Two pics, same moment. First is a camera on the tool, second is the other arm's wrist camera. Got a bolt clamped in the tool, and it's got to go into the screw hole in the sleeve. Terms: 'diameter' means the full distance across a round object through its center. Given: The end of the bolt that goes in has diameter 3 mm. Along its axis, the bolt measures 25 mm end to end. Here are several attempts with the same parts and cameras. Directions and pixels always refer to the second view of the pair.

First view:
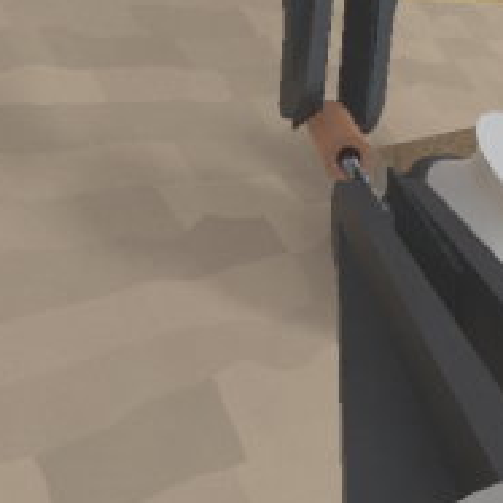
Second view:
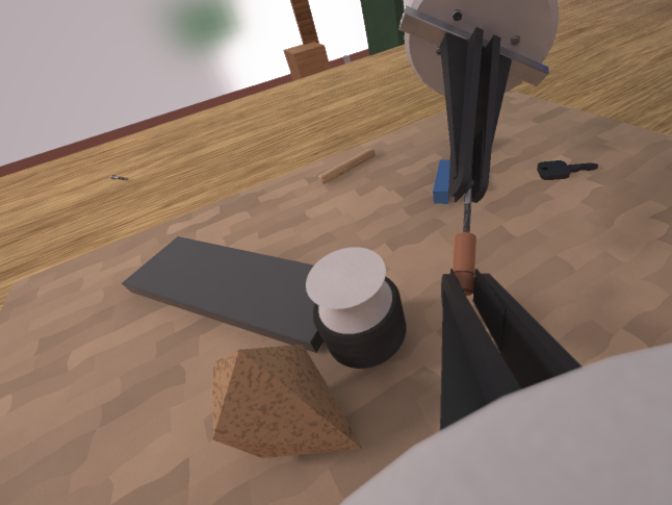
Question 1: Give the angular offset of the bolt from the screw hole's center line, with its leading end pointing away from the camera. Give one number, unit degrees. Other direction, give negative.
0

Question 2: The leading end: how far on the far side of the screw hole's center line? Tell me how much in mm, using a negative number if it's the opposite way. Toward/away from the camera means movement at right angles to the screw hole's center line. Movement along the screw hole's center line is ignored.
0
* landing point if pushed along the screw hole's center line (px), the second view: [466, 237]
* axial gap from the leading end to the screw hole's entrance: 2 mm

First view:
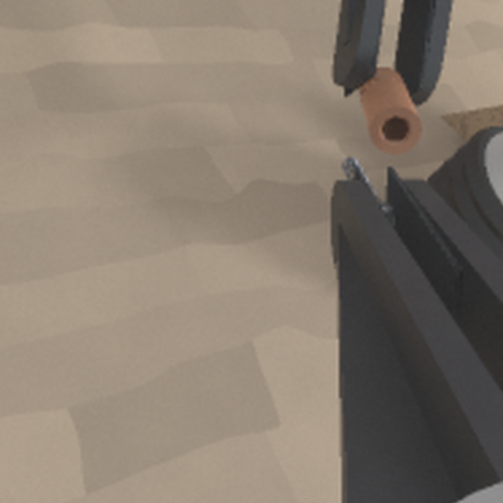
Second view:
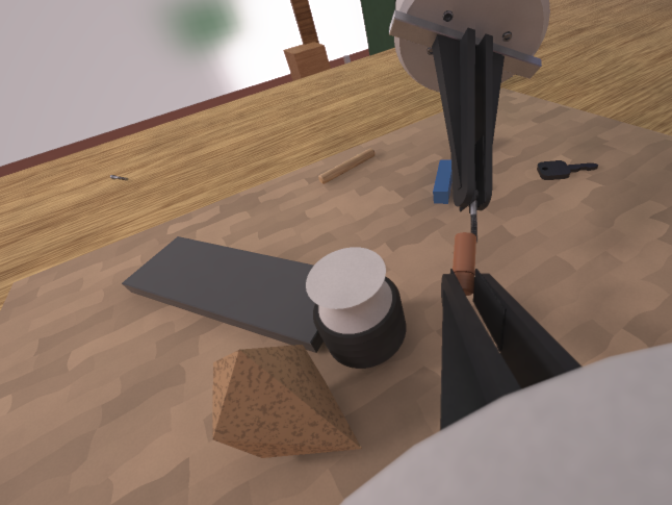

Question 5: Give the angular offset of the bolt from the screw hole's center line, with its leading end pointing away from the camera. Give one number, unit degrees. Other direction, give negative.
6

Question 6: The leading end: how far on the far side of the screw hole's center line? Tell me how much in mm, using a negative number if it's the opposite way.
9
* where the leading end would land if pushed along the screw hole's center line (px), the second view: [474, 245]
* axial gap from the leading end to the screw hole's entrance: 2 mm
